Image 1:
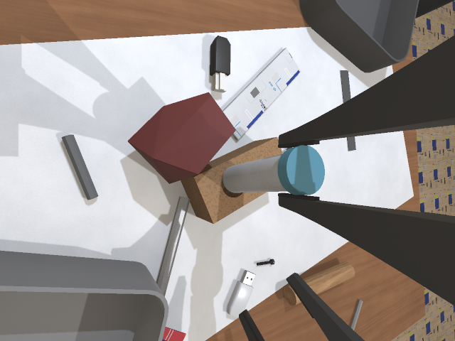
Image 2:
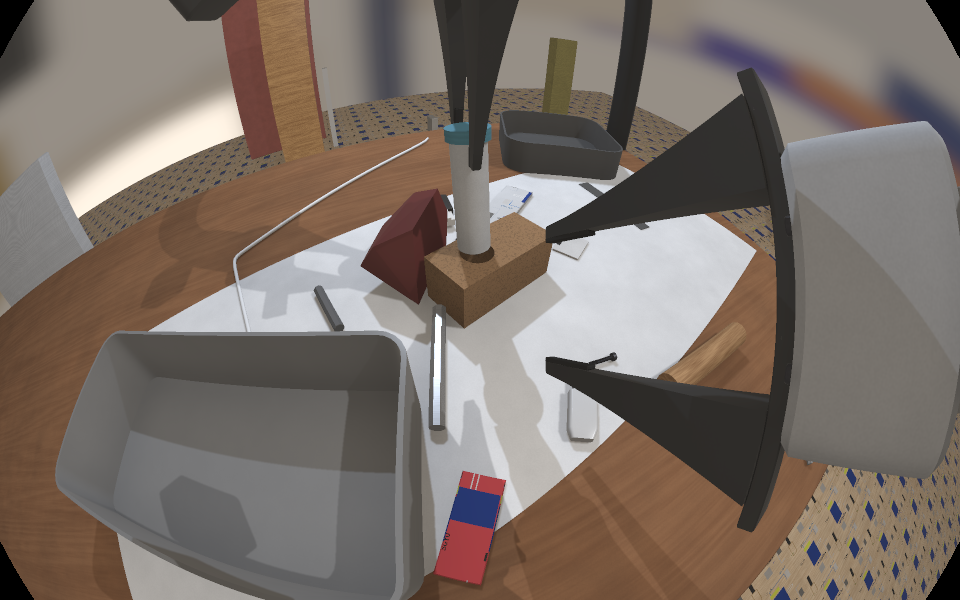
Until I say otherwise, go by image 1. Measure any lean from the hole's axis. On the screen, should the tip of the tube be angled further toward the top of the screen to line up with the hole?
Yes
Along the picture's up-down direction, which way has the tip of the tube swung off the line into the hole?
Downward
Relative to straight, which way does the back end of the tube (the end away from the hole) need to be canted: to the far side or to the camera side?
Far side
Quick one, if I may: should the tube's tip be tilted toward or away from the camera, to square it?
Toward
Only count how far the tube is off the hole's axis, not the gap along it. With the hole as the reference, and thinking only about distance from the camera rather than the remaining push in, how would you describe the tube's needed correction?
Further from the camera
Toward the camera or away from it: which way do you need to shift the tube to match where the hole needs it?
Away
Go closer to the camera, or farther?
Farther.
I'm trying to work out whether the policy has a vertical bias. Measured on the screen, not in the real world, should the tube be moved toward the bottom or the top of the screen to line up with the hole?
Bottom
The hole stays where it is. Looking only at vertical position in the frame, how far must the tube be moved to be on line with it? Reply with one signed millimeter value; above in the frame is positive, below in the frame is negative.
-3.4 mm
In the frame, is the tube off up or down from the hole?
up
